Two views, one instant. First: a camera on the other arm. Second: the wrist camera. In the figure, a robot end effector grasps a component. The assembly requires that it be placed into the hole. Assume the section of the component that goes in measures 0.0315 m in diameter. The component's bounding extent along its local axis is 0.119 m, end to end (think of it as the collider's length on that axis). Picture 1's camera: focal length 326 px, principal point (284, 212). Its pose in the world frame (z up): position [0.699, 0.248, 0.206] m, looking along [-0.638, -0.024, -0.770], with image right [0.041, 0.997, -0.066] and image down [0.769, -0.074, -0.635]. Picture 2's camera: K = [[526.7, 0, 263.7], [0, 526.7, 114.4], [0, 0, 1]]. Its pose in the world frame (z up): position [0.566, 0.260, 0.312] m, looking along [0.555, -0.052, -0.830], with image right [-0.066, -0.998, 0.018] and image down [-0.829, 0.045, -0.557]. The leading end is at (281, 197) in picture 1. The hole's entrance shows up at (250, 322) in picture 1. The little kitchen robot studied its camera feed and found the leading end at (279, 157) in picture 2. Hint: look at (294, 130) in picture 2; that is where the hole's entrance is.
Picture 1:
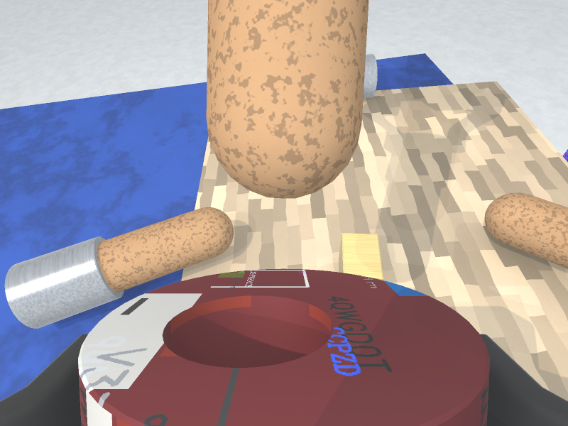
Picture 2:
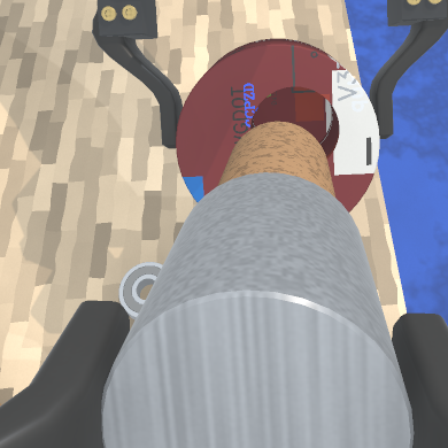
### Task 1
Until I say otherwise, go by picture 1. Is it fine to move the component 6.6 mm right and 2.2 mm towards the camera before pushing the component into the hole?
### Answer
No. That move goes the wrong way. Tilt the component's rear end 2° left, pivoting on its leading end. Shift the component 6.6 mm left and 2.2 mm towards the camera. Then push it straight in.
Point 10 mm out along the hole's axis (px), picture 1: (249, 275)
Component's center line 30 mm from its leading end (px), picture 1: (286, 50)
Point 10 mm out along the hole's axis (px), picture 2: (296, 137)
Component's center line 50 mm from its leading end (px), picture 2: (274, 214)
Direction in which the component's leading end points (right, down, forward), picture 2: [0.05, -0.20, 0.98]
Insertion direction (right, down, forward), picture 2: [0.02, -0.21, 0.98]
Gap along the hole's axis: 26.1 mm
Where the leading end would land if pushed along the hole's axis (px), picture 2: (278, 137)
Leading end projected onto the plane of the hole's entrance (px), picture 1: (281, 317)

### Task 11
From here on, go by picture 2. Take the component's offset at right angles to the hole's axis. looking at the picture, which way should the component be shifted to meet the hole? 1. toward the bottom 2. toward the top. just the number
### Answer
2
